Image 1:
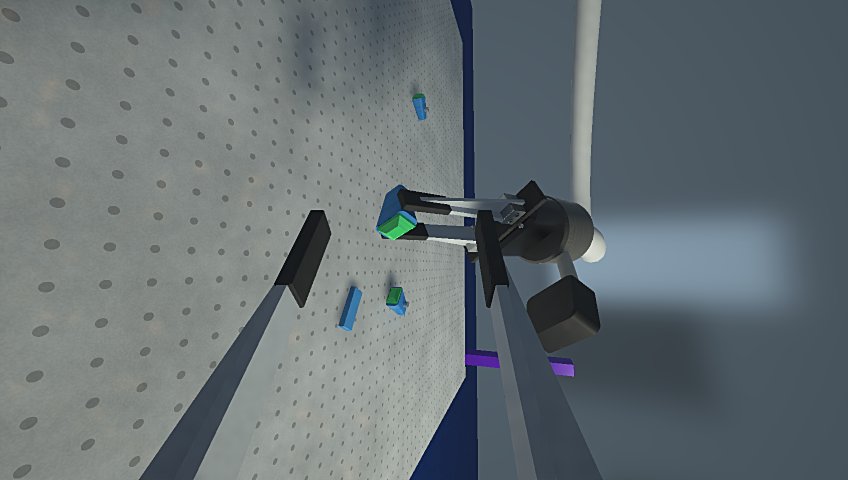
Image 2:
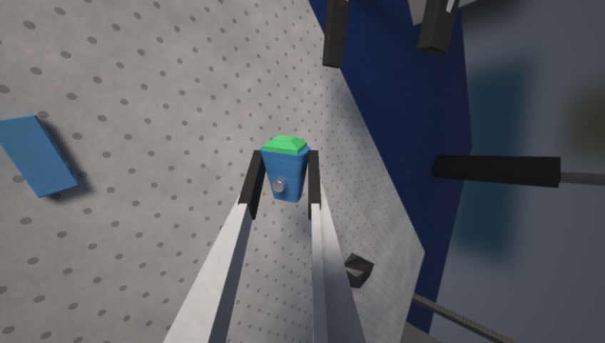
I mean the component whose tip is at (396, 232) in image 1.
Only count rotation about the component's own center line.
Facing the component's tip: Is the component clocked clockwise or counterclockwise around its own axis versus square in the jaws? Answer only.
clockwise
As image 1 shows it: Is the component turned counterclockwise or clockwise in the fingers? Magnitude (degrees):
clockwise, 20°
